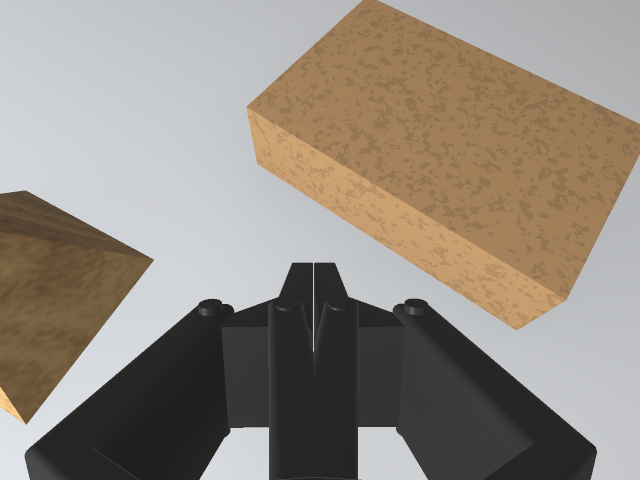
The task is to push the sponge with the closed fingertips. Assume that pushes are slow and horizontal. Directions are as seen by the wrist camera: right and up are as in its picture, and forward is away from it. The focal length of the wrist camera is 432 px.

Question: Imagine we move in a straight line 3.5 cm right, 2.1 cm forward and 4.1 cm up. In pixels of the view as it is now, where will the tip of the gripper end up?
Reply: [422, 165]

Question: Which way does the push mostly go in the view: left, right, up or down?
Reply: up

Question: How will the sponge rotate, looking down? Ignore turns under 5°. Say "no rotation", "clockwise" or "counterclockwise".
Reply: no rotation

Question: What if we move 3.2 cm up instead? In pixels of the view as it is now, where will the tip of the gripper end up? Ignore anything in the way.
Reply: [313, 184]

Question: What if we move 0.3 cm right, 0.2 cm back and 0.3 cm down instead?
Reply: [325, 312]

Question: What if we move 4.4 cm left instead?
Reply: [154, 301]

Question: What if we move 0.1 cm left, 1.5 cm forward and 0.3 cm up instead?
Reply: [311, 286]
